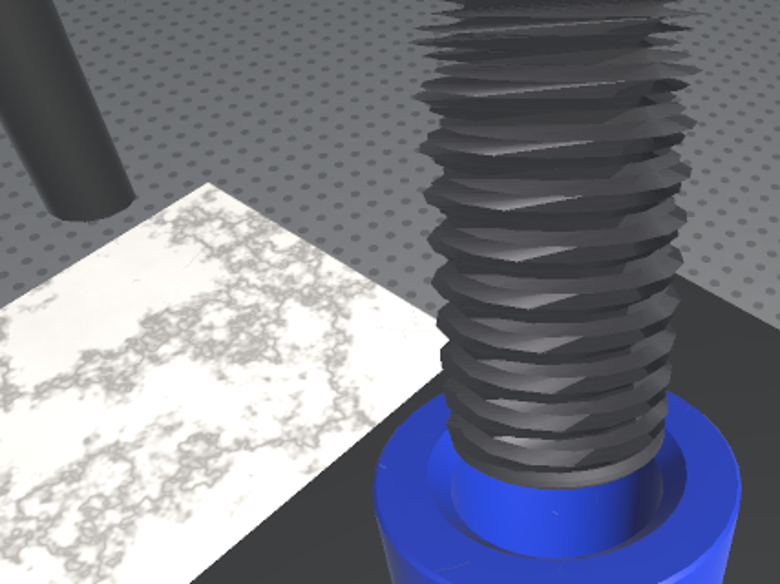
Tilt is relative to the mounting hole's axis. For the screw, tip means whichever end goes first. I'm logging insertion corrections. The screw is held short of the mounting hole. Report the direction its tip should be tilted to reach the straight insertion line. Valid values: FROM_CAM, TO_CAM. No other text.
FROM_CAM
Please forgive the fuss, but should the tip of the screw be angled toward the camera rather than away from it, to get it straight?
No
